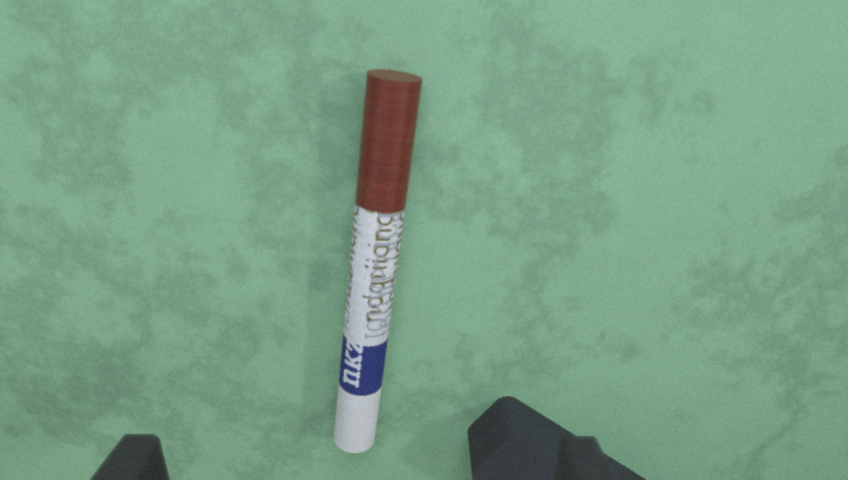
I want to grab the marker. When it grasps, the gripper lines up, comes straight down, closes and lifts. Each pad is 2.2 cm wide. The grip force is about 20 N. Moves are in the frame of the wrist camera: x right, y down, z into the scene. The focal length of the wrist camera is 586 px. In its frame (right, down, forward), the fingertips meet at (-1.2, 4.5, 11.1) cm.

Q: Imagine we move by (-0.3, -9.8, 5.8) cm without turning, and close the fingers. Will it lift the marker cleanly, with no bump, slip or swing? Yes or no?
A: Yes

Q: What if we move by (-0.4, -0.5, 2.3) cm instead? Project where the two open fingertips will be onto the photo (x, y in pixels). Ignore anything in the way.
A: (196, 414) and (515, 416)
